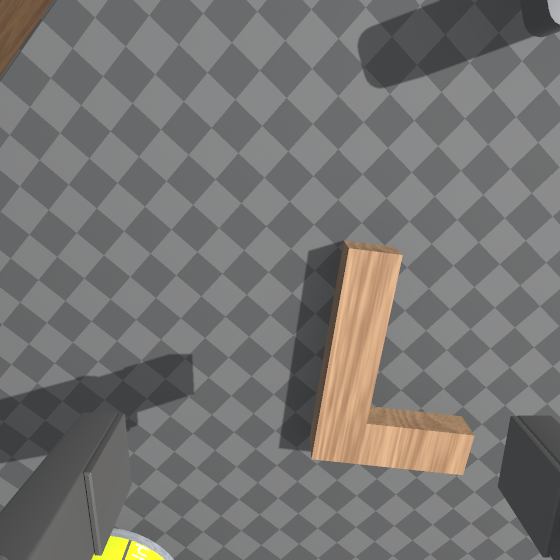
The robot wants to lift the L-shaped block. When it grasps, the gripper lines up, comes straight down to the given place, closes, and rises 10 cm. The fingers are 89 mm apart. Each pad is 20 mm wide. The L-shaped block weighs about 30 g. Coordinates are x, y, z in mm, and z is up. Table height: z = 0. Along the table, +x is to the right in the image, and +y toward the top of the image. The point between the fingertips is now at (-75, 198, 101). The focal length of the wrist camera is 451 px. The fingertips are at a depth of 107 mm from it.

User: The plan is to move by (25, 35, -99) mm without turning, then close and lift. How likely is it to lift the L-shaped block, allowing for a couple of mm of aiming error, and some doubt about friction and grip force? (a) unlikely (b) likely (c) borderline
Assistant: c

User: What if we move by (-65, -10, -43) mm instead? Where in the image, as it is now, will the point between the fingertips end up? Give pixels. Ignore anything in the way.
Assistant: (110, 393)

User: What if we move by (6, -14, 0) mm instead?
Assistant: (338, 497)

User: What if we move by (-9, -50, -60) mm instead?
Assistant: (278, 460)

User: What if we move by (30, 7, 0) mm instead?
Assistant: (446, 426)

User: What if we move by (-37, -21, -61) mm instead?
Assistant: (204, 392)

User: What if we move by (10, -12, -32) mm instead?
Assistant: (338, 414)

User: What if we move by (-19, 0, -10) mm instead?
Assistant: (240, 425)
